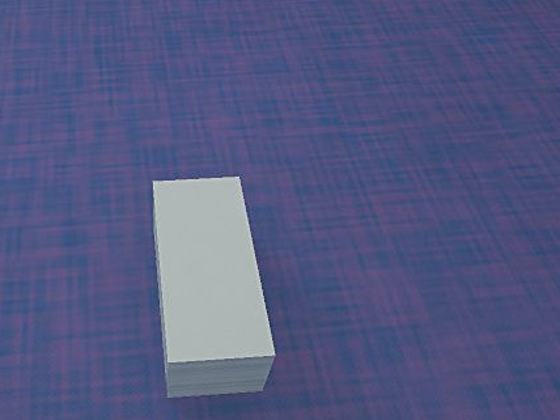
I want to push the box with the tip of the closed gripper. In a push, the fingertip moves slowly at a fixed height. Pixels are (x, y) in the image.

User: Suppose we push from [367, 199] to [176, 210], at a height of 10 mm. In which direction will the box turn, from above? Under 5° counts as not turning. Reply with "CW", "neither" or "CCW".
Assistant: CCW
